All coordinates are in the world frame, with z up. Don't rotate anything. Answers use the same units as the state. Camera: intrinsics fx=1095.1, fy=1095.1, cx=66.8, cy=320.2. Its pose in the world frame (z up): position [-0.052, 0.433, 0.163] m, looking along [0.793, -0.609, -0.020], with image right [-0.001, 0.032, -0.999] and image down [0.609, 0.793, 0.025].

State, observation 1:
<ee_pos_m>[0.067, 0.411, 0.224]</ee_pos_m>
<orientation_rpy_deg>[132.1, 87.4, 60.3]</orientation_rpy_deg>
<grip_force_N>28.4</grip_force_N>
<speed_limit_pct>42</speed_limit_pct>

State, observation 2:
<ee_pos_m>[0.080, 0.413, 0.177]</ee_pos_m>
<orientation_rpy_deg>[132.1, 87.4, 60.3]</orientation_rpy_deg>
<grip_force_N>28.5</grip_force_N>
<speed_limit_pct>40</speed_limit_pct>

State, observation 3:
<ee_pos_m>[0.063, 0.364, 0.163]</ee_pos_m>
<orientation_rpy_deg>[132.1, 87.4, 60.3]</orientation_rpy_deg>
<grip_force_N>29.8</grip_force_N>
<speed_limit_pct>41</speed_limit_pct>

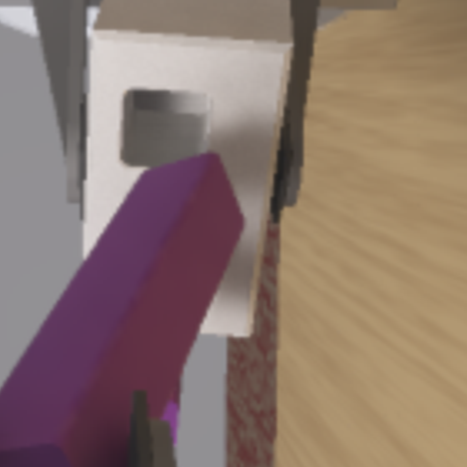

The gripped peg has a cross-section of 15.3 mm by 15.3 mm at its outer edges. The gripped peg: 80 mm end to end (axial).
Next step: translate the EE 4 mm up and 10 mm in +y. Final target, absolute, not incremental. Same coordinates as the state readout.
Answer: [0.063, 0.374, 0.167]
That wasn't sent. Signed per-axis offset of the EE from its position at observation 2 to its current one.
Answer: [-0.017, -0.049, -0.014]
